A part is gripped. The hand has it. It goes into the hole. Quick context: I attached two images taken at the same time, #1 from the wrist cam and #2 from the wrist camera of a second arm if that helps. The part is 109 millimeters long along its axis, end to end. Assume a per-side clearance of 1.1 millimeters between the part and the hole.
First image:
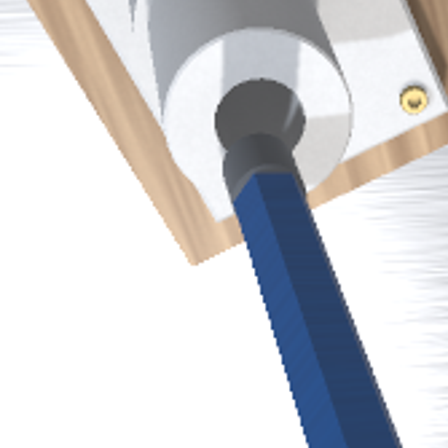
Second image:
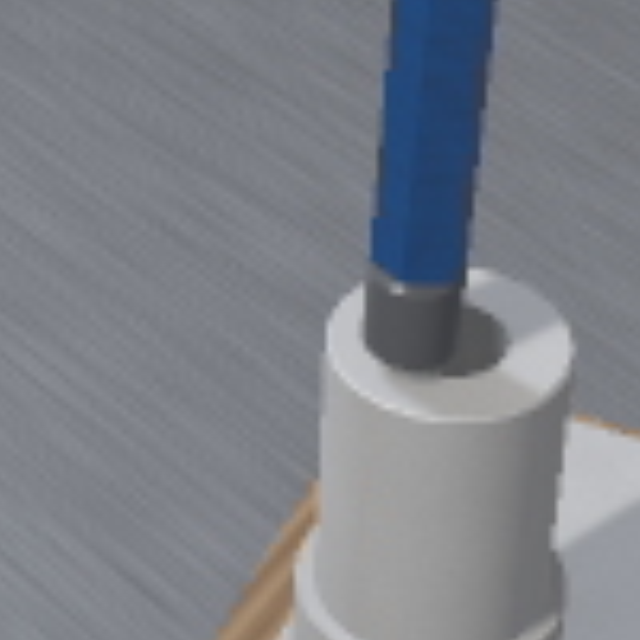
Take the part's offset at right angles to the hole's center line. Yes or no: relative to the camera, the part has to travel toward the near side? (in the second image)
No

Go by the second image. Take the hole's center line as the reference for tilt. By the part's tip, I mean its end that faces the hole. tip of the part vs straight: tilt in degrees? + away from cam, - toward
+1.6°

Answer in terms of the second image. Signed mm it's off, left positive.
3.9 mm

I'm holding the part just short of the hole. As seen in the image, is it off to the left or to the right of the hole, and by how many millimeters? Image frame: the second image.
To the left, 3.9 mm
